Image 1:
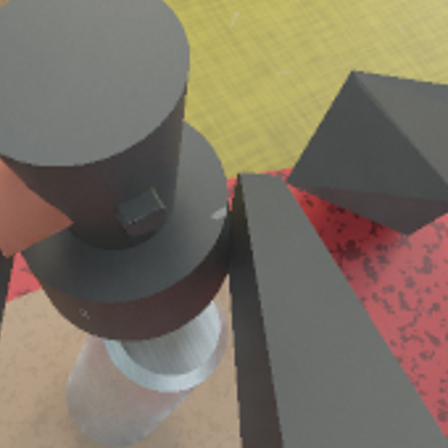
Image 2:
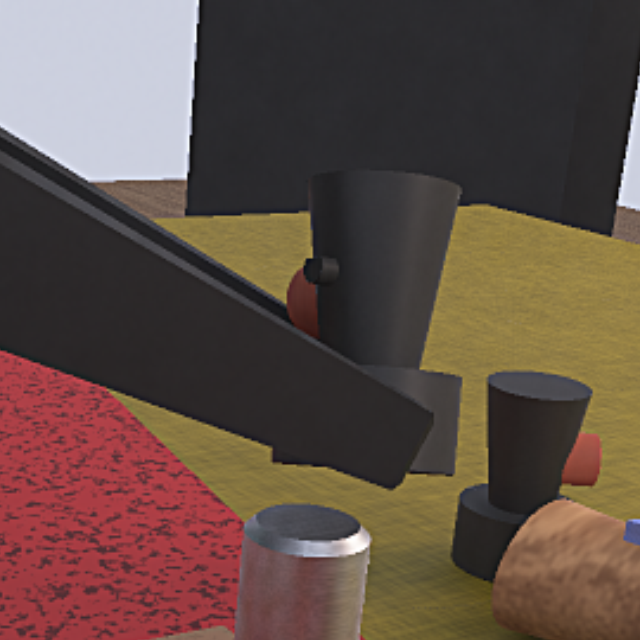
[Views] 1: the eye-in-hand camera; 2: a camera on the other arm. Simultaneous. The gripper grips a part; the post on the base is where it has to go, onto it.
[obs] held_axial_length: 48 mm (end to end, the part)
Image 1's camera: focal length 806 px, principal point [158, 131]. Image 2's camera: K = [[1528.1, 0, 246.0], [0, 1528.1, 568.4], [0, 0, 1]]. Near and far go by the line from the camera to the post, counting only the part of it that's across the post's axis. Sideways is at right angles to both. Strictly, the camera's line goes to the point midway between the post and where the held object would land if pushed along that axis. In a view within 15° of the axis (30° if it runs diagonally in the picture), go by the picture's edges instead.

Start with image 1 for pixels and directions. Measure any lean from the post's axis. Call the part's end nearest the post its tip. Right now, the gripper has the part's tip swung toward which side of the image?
Right
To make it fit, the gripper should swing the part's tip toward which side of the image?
Left
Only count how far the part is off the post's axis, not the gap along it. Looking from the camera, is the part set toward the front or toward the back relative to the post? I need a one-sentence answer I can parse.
It is set toward the back.
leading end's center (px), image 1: [134, 245]
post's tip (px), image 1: [167, 321]
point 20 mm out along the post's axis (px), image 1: [198, 278]
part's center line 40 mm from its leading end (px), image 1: [87, 106]
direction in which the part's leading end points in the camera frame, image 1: [0.12, 0.54, 0.84]
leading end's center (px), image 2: [362, 469]
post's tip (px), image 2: [308, 521]
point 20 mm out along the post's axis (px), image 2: [319, 408]
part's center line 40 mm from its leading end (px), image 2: [380, 235]
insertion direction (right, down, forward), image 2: [-0.08, 0.92, 0.38]
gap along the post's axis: 7.4 mm
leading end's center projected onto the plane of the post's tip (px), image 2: [357, 509]
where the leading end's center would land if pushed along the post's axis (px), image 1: [126, 262]
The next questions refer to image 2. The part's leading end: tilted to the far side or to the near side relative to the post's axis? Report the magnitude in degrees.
near side, 19°
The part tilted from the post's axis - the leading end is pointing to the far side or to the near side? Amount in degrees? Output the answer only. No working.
near side, 19°
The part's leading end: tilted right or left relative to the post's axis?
right
